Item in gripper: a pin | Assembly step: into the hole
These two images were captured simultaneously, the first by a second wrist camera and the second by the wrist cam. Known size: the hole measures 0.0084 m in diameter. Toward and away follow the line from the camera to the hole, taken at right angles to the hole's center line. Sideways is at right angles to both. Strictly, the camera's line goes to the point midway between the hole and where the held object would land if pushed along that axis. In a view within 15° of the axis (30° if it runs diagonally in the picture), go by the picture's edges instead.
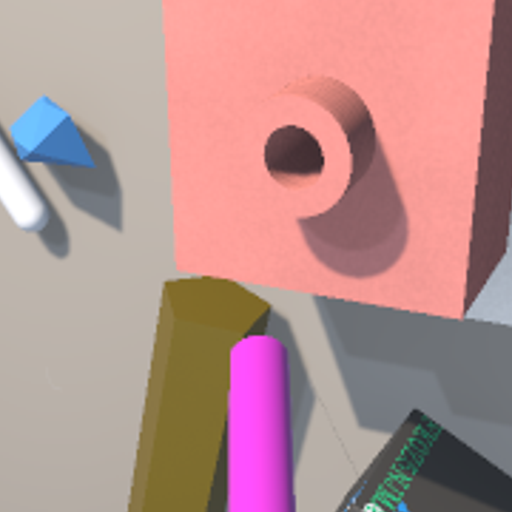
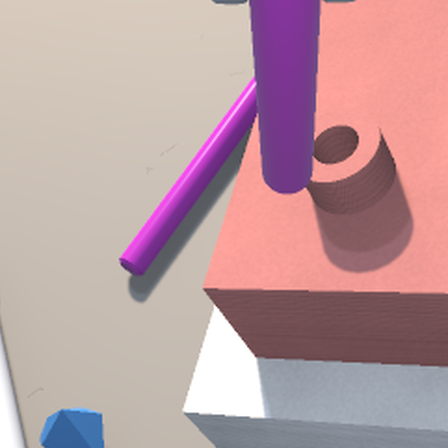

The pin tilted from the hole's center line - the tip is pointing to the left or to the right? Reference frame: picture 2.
left
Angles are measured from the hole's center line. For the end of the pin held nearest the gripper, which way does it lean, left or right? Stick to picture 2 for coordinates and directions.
right
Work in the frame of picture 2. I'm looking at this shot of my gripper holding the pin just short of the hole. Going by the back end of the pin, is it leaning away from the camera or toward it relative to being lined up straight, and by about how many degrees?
Toward the camera, 26°
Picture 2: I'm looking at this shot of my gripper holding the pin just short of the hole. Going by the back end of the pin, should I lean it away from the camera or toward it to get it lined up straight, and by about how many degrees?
Away from the camera, 26°
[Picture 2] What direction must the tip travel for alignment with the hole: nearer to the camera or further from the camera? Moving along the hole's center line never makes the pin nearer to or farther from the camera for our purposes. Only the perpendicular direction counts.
further
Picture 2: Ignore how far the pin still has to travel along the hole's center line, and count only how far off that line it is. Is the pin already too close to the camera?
Yes
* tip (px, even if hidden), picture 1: [259, 353]
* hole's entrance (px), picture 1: [293, 158]
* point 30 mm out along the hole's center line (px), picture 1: [192, 243]
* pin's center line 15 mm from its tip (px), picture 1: [261, 438]
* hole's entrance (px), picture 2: [335, 144]
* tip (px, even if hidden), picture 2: [287, 172]
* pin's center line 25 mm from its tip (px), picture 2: [286, 105]
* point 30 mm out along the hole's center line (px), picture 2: [272, 21]
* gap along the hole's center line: 18 mm
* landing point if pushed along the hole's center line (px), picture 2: [325, 238]
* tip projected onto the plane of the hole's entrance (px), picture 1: [310, 297]
